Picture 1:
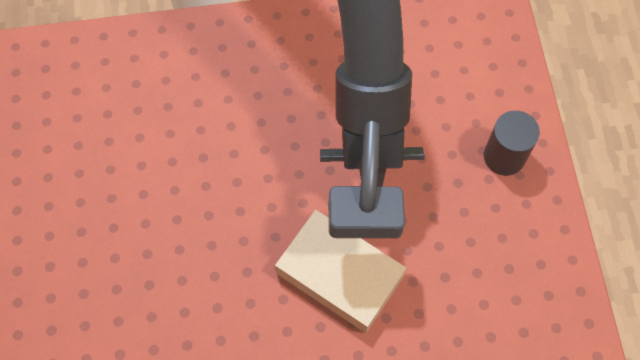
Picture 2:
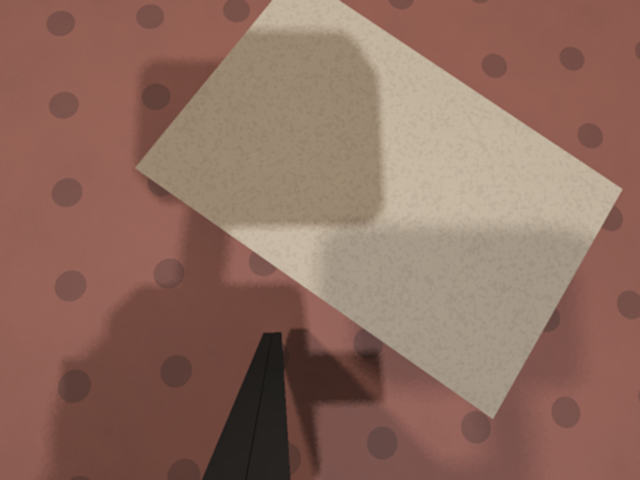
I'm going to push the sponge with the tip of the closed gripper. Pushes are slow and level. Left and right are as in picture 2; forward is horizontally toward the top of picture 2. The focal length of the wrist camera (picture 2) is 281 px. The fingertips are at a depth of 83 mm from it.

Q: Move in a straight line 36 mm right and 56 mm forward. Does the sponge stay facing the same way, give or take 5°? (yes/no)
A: yes

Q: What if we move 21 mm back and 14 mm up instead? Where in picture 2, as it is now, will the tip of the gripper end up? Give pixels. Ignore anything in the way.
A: (265, 453)

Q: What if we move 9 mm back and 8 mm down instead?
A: (276, 368)
